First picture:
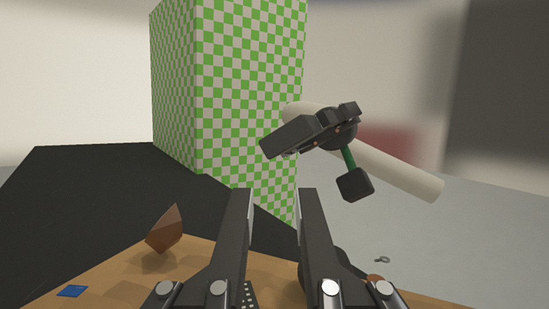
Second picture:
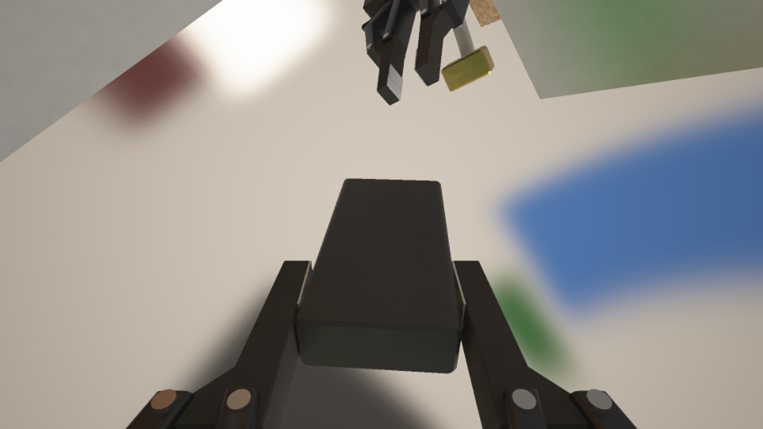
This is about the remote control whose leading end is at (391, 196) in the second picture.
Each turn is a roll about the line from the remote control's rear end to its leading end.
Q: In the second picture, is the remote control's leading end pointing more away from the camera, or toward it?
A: Away
